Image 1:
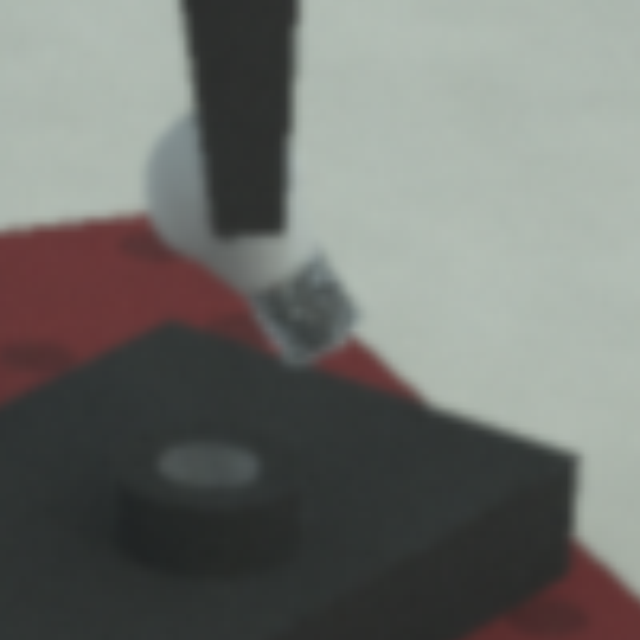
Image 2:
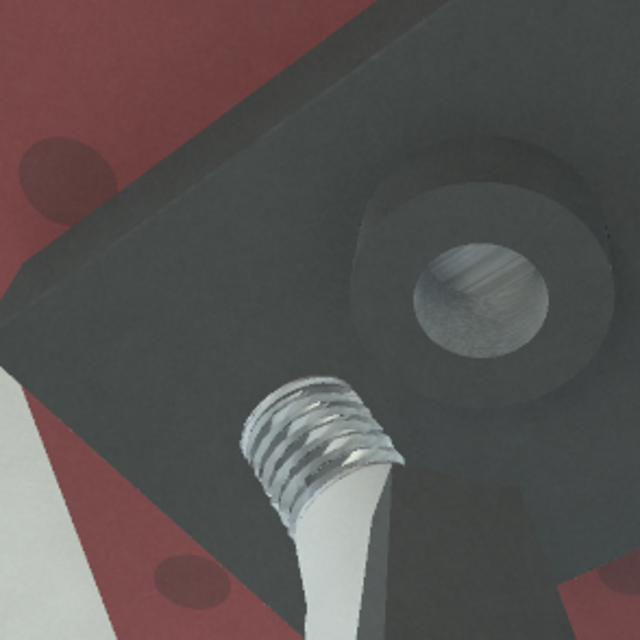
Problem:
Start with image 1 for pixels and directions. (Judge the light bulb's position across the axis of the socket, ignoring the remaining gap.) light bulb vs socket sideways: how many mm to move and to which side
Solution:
14 mm, left

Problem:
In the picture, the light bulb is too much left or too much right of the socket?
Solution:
Too much right

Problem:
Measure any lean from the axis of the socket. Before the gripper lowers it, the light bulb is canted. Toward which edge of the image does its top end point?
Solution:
Left

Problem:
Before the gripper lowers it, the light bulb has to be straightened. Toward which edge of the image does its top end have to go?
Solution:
Right

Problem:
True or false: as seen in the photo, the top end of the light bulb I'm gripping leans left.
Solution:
True

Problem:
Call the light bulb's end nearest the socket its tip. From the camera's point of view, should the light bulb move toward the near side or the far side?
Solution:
Toward the near side.

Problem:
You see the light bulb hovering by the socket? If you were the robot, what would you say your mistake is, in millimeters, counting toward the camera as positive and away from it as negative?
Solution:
-9 mm

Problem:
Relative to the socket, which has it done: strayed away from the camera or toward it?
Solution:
away
